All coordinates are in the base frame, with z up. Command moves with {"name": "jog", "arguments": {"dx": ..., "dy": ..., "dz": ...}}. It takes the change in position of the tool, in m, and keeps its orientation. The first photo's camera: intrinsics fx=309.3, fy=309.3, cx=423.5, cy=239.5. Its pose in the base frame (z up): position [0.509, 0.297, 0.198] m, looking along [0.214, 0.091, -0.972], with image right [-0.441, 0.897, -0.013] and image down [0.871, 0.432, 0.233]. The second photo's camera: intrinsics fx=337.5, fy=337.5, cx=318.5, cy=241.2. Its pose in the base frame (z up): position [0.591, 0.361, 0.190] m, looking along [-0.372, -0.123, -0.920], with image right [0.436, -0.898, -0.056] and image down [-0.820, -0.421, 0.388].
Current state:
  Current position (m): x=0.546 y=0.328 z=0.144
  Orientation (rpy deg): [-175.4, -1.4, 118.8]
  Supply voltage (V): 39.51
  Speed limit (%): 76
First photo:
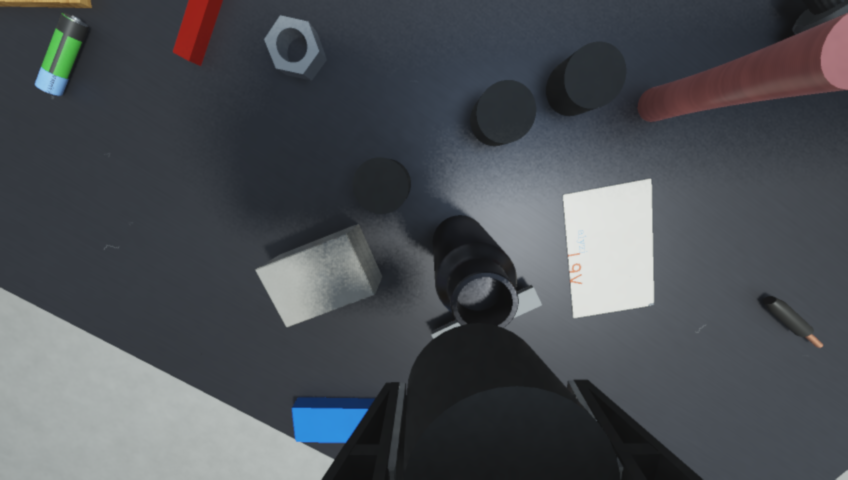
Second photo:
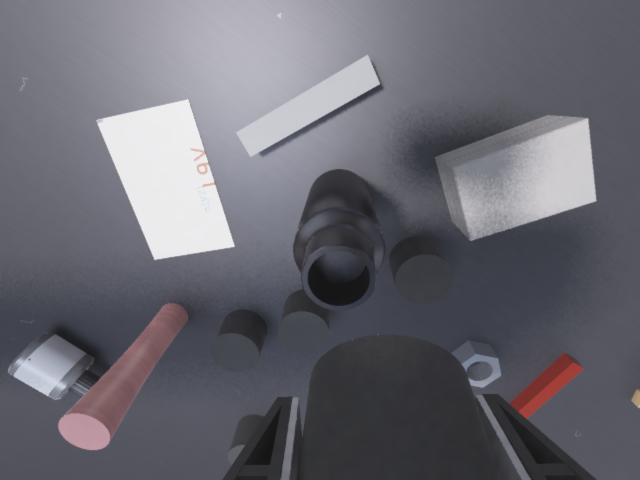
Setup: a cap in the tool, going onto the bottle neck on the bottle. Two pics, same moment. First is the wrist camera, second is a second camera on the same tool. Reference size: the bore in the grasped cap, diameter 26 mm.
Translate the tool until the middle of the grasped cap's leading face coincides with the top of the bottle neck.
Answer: {"name": "jog", "arguments": {"dx": -0.005, "dy": 0.009, "dz": -0.044}}
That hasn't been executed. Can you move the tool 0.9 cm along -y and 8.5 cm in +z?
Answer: {"name": "jog", "arguments": {"dx": 0.000, "dy": -0.009, "dz": 0.085}}
